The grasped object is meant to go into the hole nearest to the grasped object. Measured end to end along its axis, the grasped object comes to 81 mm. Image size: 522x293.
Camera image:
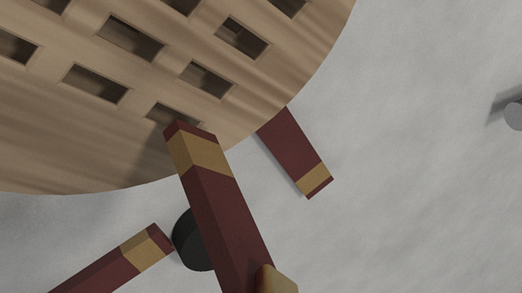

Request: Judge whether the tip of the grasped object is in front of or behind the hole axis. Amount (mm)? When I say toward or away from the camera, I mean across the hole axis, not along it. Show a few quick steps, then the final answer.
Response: Leading end at [189, 132], hole at [173, 121]
Gap along the axis ≈ 5.2 mm
Pushed straight in, it lands at [185, 123]
Its miss has a component of 6.0 px away from the viewer
Scale that way ≈ 2.07 px/mm
Offset = 6.0 / 2.07 = 2.9 mm
Answer: behind, 2.9 mm
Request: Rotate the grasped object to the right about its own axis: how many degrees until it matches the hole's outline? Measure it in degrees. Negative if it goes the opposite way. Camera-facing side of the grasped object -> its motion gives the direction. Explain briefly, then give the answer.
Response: Across its leading end, its midline runs from [183, 138] to [194, 126]
Matched to the hole, that would run from [183, 138] to [194, 126]
So it's rolled about 0°
Answer: 0
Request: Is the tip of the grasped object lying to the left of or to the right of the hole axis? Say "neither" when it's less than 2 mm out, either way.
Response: right
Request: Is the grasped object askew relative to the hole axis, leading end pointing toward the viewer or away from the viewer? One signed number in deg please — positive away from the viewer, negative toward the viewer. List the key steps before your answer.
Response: If it were straight, the grasped object would be seen about 44° from end-on
It's seen about 50° from end-on
Its back end leans 50 - 44 = 6° away from the viewer, so its leading end points toward the viewer
Answer: -6
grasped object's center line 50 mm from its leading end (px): [238, 251]
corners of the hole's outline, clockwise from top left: [158, 103], [201, 123], [188, 138], [144, 119]
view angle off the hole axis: 43°
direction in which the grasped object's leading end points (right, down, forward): [-0.37, -0.72, 0.58]
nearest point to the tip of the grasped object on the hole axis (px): [177, 131]
